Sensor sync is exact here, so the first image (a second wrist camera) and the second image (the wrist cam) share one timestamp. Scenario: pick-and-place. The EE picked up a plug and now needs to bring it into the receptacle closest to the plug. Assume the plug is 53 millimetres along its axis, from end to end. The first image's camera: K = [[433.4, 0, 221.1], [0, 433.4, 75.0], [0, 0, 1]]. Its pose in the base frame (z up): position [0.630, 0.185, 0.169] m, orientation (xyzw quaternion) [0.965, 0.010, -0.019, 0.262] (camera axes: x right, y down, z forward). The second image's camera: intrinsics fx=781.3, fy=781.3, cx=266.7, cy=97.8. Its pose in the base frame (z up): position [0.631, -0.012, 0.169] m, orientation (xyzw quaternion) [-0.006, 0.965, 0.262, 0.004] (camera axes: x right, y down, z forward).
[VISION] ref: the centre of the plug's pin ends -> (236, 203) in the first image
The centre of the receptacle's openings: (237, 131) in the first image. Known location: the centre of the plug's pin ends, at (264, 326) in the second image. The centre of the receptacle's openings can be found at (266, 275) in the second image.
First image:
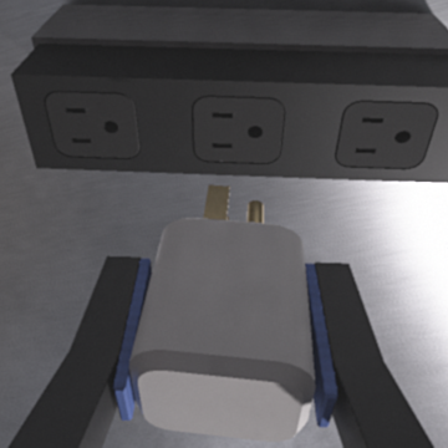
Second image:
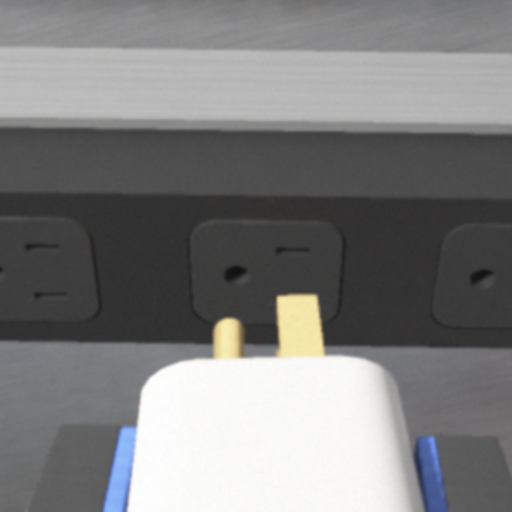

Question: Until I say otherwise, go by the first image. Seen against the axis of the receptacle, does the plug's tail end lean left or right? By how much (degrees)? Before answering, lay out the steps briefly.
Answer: Tip at (236, 203)
50 mm back along its center line: (220, 391)
If it were straight, that would be at (232, 391)
The difference has a component of 12.0 px left
At about 4.97 px/mm, that's 12.0 / 4.97 = 2.4 mm
Its tail end leans asin(2.4 / 50) = 3° that way, so its tip points right
So: 3° left
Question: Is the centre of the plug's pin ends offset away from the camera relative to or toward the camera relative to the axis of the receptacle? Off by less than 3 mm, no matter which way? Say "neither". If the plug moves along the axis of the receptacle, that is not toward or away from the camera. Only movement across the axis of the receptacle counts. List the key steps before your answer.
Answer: The first image: tip at (236, 203), receptacle at (237, 131)
The second image: tip at (264, 326), receptacle at (266, 275)
Let g be the gap along the axis, d the offset away from the first image's camera, and s the offset to the right in the first image
s ≈ 0.0 mm
In the first image it looks 21.4 mm out along the axis: 0.61 g + 0.79 d = 21.4
In the second image it looks 8.2 mm out along the axis: 0.69 g - 0.73 d + 0.01 s = 8.2
Solving: g = 22.3 mm, d = 9.9 mm
So: Away
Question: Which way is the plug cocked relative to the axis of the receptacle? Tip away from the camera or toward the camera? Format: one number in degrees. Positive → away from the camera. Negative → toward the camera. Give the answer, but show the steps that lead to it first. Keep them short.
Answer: If it were straight, the plug would be seen about 47° from end-on
It's seen about 47° from end-on
Its tail end leans 47 - 47 = 0°
So: 0
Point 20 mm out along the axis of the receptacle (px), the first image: (236, 173)
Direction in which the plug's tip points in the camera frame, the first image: [0.09, -0.50, 0.86]
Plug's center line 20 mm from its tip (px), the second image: (269, 430)
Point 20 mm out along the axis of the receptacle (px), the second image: (265, 355)
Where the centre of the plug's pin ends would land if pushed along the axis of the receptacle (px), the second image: (266, 237)
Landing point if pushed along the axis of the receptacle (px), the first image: (237, 154)
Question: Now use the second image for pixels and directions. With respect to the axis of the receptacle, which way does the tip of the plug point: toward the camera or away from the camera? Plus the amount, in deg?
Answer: 0°
